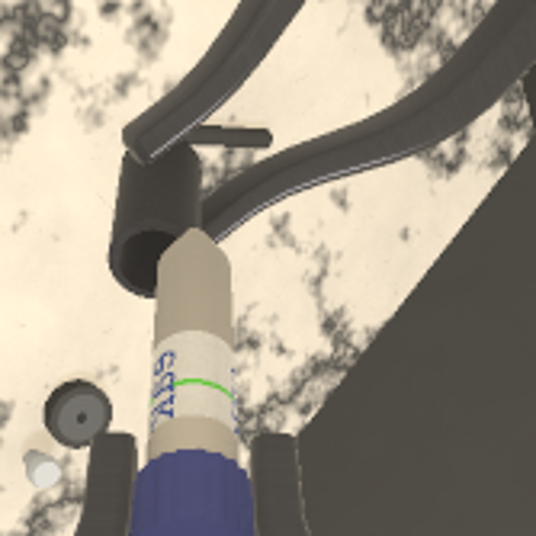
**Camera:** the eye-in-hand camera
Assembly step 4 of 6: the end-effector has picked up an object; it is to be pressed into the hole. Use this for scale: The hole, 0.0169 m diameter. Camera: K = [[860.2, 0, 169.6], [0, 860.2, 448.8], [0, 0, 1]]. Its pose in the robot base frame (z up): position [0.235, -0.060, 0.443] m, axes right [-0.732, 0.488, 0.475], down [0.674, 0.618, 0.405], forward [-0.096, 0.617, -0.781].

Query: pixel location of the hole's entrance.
(154, 262)
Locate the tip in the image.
(194, 235)
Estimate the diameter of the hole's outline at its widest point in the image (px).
73 px
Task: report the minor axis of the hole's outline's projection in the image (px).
61 px
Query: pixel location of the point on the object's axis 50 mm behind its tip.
(193, 387)
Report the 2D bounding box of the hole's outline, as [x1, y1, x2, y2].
[117, 230, 190, 291]
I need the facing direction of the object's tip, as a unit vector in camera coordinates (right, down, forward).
[0.02, -0.72, 0.70]
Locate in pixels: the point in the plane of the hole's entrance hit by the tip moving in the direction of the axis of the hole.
(194, 224)
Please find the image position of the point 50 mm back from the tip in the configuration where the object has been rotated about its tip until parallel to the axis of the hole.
(191, 387)
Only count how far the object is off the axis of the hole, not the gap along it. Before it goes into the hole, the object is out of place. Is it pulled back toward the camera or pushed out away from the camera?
Pulled back
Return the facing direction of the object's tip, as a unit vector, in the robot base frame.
[-0.57, 0.00, -0.82]
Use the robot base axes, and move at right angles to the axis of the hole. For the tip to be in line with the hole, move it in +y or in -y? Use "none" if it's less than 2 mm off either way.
+y
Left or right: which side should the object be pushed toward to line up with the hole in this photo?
left
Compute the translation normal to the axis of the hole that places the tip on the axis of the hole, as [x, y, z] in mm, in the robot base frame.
[10.6, 4.3, -7.4]
